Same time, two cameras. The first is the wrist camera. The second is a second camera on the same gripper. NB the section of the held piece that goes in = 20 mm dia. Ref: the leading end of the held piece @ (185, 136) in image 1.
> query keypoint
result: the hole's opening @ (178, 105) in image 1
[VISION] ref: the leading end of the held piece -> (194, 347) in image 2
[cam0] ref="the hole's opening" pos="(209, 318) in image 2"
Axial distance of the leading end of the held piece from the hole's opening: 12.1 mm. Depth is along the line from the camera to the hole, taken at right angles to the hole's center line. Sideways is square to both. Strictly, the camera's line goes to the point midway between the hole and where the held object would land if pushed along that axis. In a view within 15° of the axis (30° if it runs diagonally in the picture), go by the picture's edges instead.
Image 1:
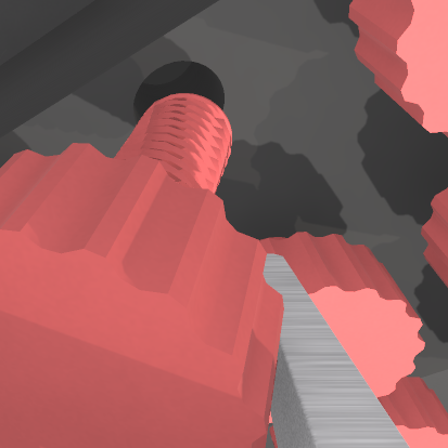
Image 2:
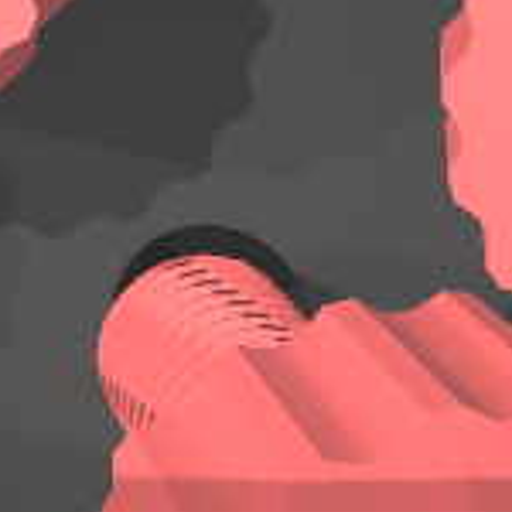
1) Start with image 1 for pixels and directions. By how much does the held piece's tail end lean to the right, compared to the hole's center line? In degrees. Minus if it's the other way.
-19
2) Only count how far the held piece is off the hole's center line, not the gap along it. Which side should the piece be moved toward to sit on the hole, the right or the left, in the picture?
right
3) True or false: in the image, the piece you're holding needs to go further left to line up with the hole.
False
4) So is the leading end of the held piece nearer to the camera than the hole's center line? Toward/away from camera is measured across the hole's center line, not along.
No
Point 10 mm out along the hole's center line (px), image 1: (185, 125)
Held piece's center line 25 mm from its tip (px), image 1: (155, 195)
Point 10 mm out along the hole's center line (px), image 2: (197, 353)
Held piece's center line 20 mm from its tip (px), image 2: (251, 426)
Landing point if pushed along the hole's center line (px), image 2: (209, 304)
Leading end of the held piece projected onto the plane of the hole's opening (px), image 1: (177, 112)
